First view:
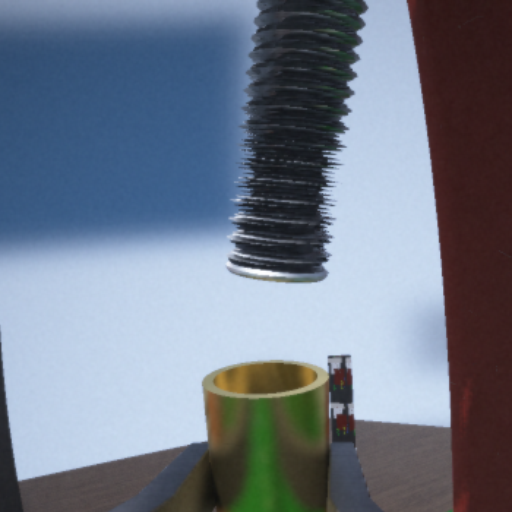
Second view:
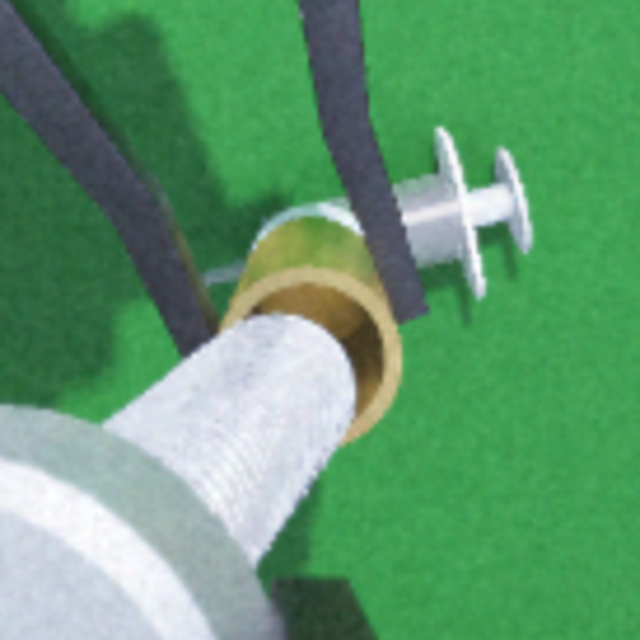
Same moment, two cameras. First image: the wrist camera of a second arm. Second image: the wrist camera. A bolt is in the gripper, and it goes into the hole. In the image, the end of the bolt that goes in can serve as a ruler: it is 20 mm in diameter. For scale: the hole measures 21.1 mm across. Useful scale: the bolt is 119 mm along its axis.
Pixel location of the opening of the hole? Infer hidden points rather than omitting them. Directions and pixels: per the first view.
(265, 377)

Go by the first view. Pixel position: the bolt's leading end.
(276, 273)

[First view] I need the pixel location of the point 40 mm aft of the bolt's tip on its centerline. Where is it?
(303, 64)

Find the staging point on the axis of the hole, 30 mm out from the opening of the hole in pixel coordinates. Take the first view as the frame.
(259, 226)

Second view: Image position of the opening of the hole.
(308, 359)

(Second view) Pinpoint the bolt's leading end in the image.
(280, 388)

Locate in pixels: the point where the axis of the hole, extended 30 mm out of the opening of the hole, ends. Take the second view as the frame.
(305, 403)

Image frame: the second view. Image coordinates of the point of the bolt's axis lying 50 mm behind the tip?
(189, 485)

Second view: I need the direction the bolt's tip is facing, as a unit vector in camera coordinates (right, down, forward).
[0.25, -0.30, 0.92]

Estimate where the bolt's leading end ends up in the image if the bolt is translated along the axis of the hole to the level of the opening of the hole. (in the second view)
(284, 359)

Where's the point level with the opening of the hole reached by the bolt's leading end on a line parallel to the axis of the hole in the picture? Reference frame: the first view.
(280, 378)

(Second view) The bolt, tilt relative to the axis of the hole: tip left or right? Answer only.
right
